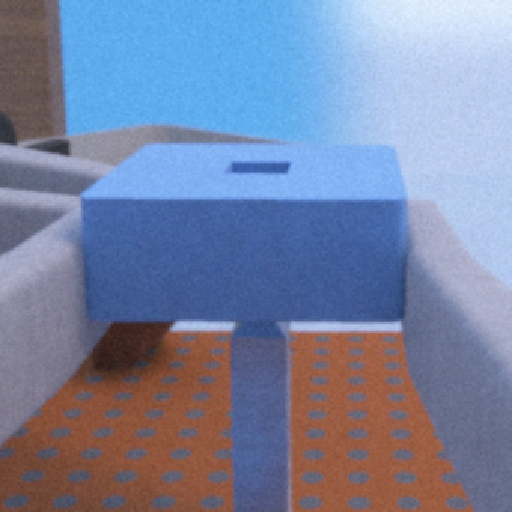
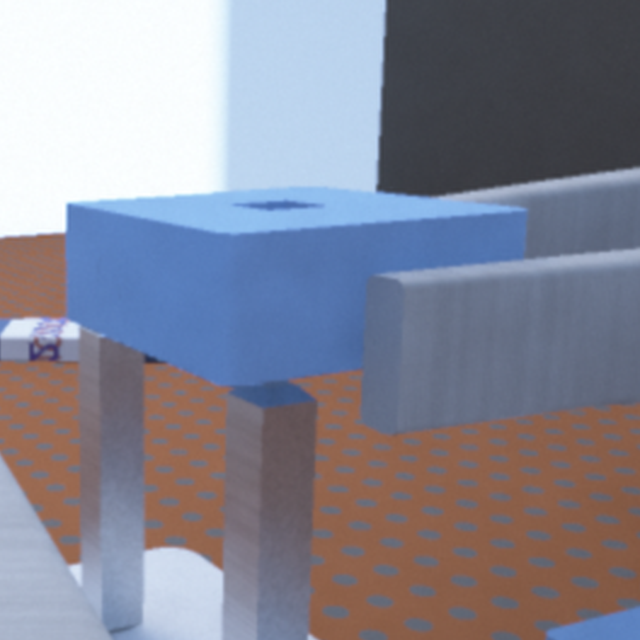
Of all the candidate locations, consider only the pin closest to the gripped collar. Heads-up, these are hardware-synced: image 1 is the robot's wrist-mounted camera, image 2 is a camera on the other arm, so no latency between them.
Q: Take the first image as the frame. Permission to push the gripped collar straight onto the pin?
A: Yes. It's lined up and straight, so guide it straight on.
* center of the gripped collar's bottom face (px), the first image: (260, 274)
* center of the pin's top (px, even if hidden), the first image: (260, 315)
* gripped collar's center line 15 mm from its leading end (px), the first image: (258, 176)
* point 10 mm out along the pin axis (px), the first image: (259, 252)
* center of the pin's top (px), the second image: (271, 382)
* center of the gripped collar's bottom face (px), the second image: (274, 332)
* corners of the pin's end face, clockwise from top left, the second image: (246, 380), (276, 376), (297, 384), (267, 388)
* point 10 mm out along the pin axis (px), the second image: (273, 307)
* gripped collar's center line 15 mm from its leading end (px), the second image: (277, 216)
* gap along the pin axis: 7 mm
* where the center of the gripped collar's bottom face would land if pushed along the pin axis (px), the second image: (273, 382)
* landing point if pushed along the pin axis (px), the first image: (260, 316)
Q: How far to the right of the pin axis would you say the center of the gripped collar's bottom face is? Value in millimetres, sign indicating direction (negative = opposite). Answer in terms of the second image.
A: 0
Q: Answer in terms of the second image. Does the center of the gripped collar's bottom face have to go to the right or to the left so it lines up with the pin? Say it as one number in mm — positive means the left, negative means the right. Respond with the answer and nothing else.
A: 0
